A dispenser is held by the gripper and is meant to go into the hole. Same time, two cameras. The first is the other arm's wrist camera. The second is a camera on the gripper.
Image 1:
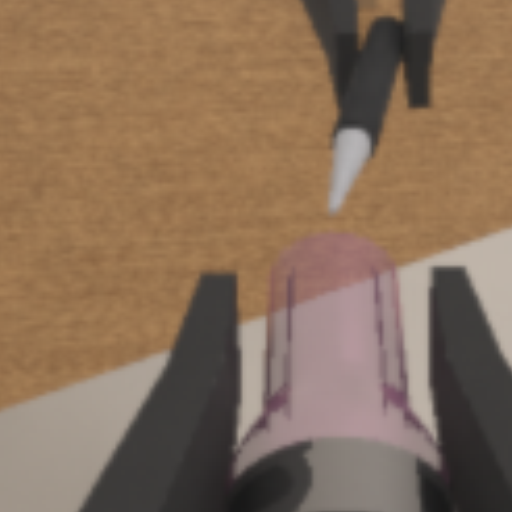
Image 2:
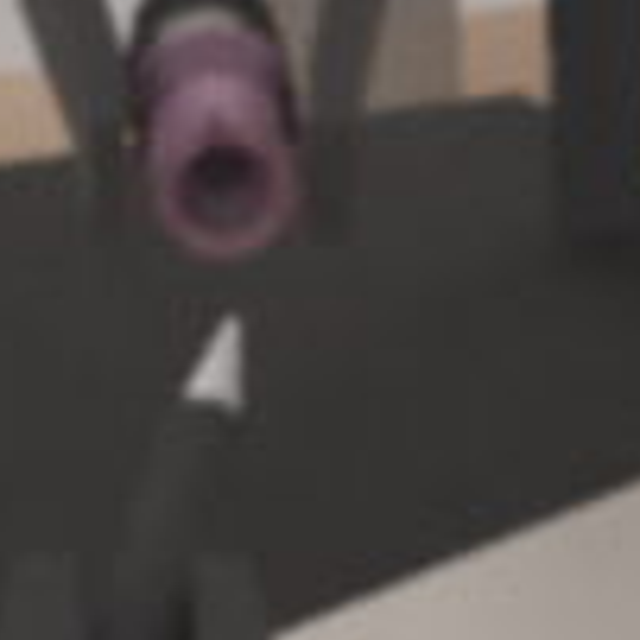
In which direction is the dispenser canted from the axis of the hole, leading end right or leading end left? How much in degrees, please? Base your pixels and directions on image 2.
10° right
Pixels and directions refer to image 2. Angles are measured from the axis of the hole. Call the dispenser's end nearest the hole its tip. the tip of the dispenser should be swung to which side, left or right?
left
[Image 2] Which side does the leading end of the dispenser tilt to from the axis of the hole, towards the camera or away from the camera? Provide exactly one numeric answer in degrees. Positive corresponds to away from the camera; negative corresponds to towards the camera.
-5
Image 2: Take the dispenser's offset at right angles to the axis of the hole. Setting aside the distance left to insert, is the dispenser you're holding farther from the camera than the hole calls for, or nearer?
Farther
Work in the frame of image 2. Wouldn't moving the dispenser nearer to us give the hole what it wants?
Yes
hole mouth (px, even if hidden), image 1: x=333, y=284
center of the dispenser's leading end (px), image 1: x=332, y=211
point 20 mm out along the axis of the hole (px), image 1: x=331, y=198
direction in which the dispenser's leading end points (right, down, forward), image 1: [-0.14, 0.44, -0.89]
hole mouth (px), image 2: x=224, y=189
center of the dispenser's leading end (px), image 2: x=232, y=324
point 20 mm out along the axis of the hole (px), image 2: x=231, y=240
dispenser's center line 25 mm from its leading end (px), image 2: x=202, y=434
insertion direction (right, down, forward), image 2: [-0.01, -0.34, 0.94]
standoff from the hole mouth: 27.0 mm
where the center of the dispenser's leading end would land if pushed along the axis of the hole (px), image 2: x=222, y=247
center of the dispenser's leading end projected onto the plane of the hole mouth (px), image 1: x=334, y=327
